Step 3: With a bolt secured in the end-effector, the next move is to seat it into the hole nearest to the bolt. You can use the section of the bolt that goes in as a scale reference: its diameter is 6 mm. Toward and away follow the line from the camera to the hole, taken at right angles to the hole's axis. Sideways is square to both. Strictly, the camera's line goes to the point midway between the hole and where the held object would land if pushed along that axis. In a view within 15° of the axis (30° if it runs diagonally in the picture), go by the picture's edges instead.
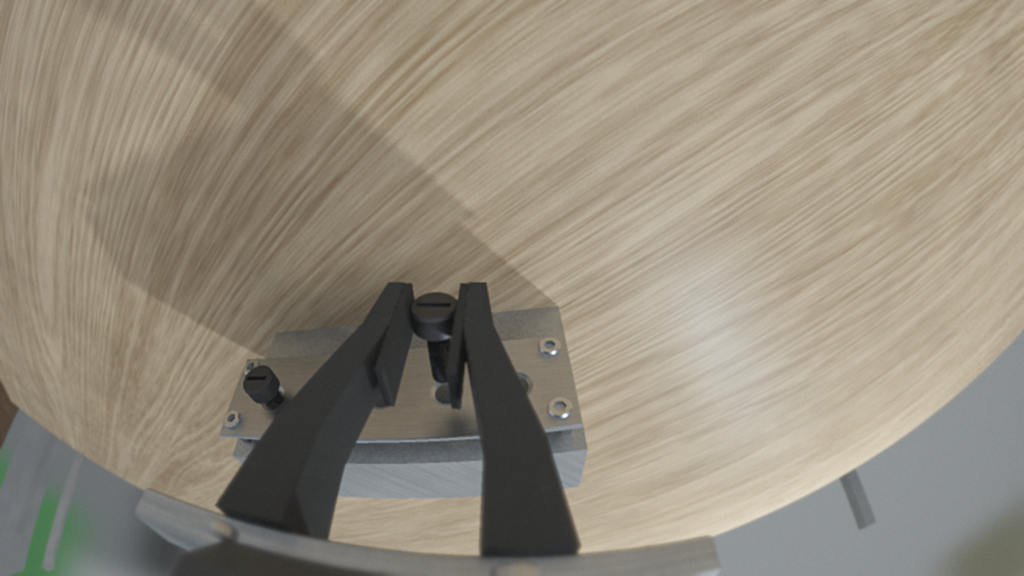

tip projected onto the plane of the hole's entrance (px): (451, 399)
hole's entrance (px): (446, 391)
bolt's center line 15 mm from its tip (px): (437, 332)
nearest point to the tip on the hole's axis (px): (438, 367)
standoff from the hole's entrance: 12 mm
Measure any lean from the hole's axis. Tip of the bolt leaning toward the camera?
Yes
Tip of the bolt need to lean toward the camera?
No
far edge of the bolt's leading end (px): (440, 368)
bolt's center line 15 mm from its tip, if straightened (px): (431, 338)
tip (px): (443, 375)
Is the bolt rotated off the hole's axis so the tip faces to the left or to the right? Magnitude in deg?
left, 7.3 degrees
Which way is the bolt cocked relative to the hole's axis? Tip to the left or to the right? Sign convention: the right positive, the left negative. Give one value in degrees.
-7.3
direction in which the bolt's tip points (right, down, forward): [0.00, 0.82, 0.57]
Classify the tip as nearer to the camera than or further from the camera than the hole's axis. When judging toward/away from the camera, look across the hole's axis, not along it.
nearer
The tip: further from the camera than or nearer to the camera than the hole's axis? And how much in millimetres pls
nearer, 3 mm
